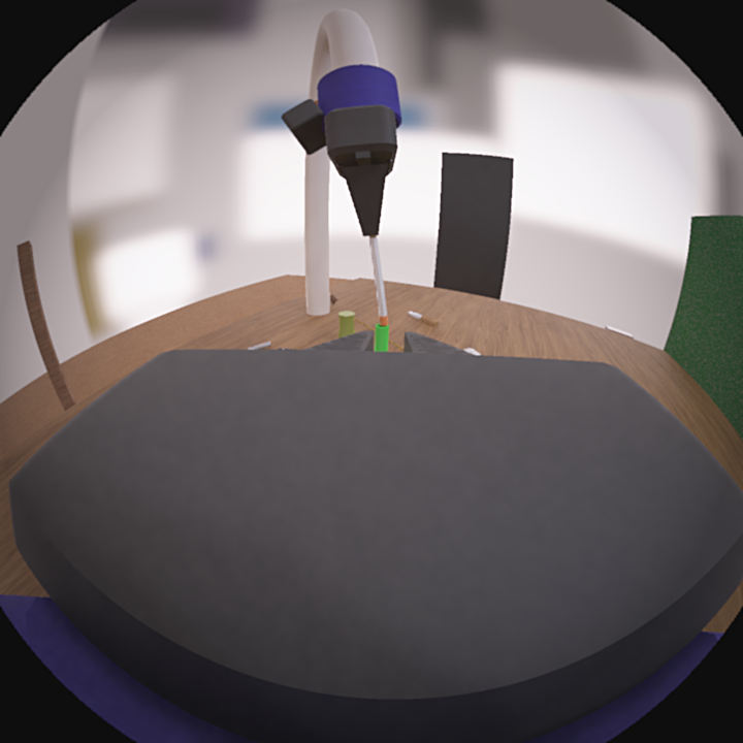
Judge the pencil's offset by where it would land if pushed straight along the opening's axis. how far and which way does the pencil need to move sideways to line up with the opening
2 mm left
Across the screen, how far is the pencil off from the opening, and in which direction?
2 mm to the right
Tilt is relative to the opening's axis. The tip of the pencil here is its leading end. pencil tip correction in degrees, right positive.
-9
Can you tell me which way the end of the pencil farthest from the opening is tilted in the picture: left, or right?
Left
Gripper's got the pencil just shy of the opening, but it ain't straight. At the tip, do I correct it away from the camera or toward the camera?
Toward
